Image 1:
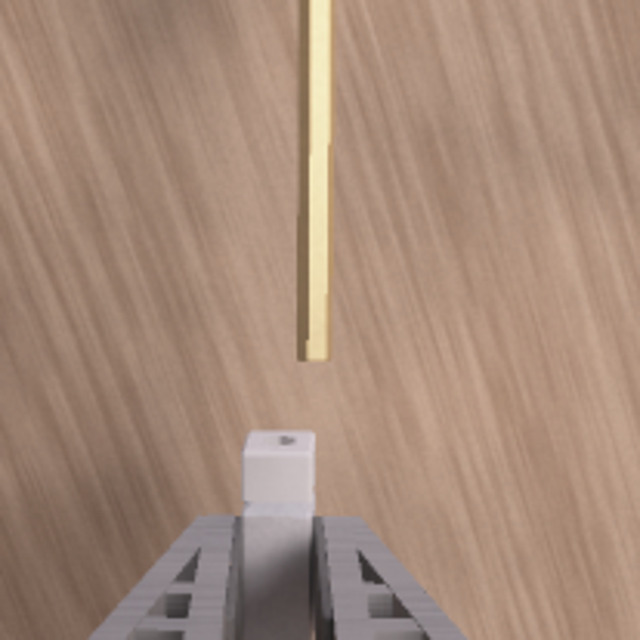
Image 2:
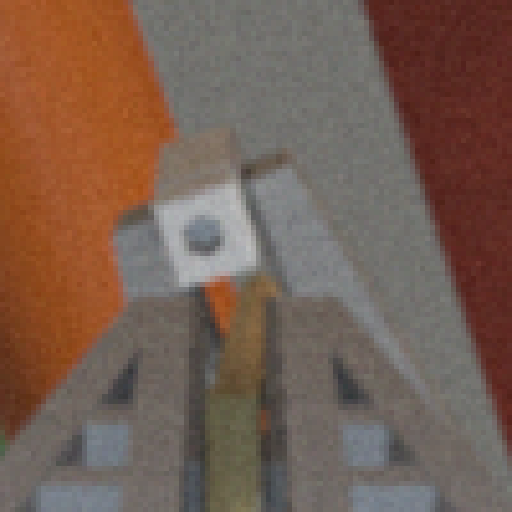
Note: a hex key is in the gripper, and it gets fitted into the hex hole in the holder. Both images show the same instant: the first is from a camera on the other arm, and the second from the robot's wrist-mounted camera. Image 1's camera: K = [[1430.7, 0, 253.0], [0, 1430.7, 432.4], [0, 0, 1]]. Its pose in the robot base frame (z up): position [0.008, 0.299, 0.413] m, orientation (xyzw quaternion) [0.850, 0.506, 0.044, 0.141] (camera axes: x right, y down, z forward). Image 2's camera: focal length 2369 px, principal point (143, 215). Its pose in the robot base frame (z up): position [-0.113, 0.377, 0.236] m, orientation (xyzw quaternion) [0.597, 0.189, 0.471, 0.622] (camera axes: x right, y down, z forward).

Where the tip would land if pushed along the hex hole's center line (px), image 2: (259, 263)

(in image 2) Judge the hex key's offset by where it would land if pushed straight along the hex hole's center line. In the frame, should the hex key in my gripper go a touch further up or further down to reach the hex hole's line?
up

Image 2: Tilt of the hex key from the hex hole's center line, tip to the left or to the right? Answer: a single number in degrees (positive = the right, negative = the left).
+3

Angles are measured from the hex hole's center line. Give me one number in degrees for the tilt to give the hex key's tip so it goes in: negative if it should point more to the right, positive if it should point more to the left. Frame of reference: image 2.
+3°

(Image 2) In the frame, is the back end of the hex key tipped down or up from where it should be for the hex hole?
up

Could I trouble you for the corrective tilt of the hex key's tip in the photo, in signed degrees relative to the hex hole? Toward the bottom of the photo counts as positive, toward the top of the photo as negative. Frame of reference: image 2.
-8°
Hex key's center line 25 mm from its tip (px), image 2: (248, 347)
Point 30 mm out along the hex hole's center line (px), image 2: (198, 346)
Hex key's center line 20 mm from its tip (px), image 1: (316, 141)
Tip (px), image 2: (260, 293)
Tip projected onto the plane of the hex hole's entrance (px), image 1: (313, 452)
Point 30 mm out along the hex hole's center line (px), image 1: (278, 125)

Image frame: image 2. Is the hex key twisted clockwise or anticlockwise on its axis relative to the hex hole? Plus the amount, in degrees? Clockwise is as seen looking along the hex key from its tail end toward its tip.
Hard to tell from this view: somewhere between 26° clockwise and 3° anticlockwise. I'd look again from closer, or from another side.
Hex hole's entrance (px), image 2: (203, 236)
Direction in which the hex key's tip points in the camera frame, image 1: [0.00, 0.99, 0.15]
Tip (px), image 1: (314, 360)
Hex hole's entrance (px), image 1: (278, 440)

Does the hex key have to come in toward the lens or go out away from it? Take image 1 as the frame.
out
